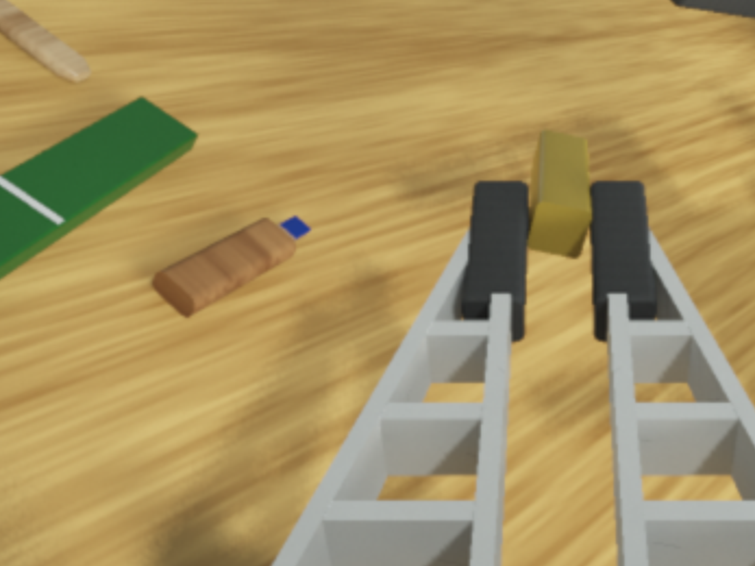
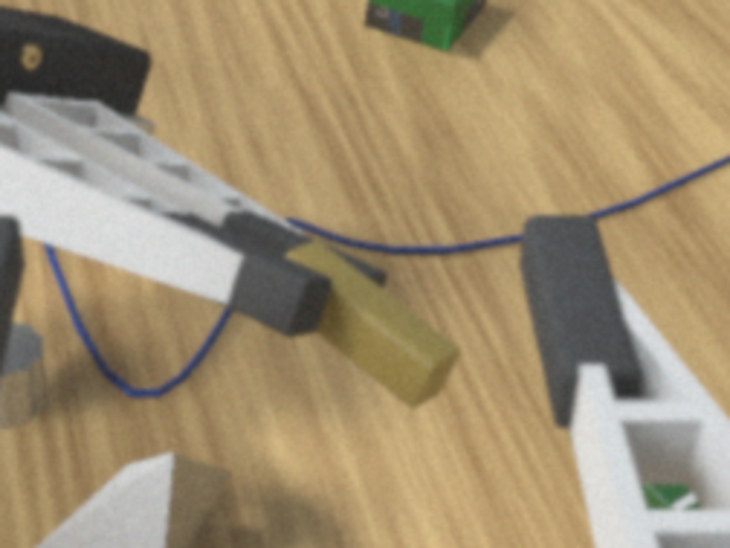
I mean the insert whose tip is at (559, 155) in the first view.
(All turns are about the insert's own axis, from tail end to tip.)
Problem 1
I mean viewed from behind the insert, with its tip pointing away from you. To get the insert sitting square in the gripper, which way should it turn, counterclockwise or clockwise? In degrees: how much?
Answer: counterclockwise, 13 degrees
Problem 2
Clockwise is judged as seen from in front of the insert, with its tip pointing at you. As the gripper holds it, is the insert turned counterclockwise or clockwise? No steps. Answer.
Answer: counterclockwise
